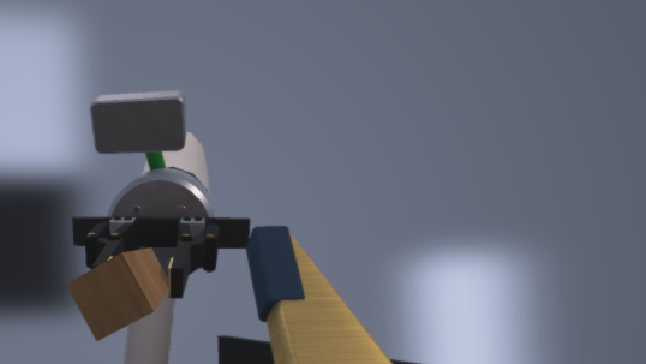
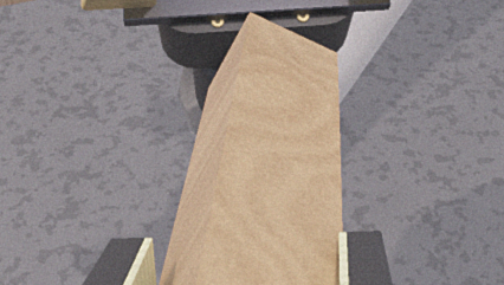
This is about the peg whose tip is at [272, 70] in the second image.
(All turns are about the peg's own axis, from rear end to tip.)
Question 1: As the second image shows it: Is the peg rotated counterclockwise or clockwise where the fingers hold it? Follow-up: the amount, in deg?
clockwise, 30 degrees

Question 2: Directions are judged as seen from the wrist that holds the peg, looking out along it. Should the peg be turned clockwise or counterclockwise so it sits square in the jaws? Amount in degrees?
counterclockwise, 30 degrees

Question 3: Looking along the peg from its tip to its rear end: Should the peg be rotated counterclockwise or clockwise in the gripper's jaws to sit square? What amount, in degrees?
clockwise, 30 degrees
